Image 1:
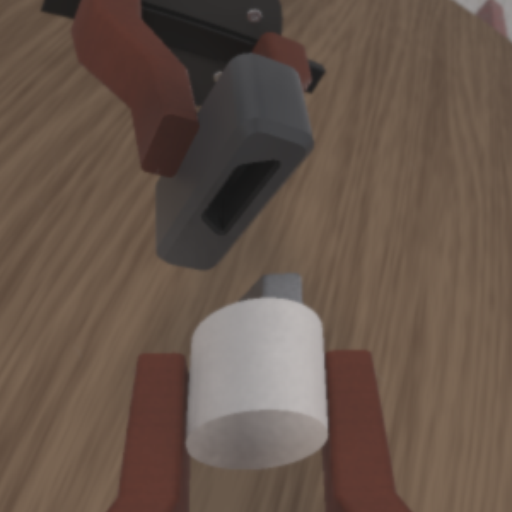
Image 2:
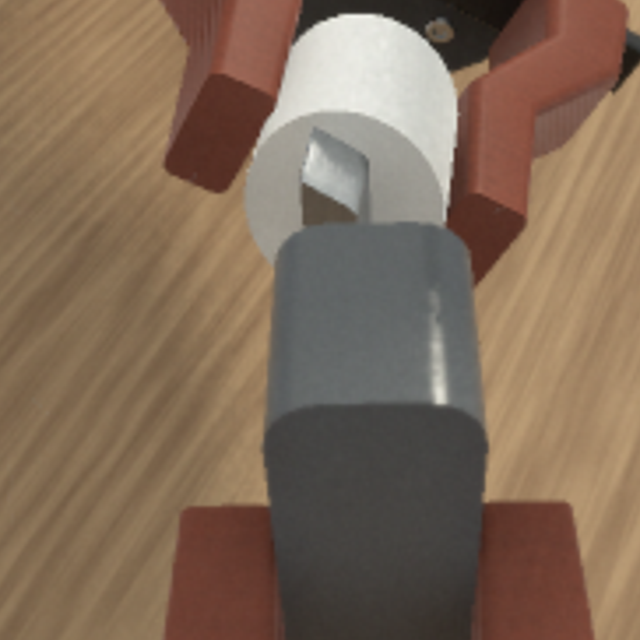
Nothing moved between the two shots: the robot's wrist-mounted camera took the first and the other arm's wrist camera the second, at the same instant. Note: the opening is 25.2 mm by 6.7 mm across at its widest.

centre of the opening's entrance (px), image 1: (234, 197)
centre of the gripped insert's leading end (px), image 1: (255, 300)
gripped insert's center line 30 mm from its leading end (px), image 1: (255, 439)
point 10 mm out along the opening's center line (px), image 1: (238, 234)
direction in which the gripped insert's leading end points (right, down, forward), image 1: [0.00, -0.88, 0.47]
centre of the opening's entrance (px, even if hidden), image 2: (380, 380)
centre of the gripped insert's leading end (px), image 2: (333, 266)
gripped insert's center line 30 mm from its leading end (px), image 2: (365, 114)
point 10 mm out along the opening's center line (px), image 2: (379, 310)
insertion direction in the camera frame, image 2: [0.01, 0.81, -0.59]
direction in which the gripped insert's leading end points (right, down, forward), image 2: [-0.11, 0.82, -0.57]
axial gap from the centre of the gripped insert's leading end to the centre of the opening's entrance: 22.3 mm
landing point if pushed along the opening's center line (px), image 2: (330, 411)
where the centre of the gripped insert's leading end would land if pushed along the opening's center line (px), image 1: (246, 214)

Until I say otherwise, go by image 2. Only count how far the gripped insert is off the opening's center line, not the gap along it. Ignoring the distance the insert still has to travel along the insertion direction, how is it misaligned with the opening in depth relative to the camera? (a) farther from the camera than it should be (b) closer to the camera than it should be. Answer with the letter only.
a

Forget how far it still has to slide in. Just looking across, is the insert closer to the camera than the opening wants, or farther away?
farther away

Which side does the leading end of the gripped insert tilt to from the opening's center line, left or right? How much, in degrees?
left, 7 degrees

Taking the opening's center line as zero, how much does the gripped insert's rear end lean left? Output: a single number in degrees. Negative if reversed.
-7

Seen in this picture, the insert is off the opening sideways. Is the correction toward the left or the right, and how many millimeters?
Toward the right, 4.9 mm

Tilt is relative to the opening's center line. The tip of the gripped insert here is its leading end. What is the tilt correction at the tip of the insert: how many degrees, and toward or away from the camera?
2° toward the camera

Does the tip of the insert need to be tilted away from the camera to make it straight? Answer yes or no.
no

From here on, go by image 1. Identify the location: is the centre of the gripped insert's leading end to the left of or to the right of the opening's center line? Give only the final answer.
right

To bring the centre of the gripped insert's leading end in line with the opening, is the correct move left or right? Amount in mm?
left, 2.1 mm

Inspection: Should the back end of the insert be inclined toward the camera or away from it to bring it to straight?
The back end should be inclined 5° away from the camera.

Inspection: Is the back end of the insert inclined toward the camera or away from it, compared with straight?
The back end is inclined 5° toward the camera.
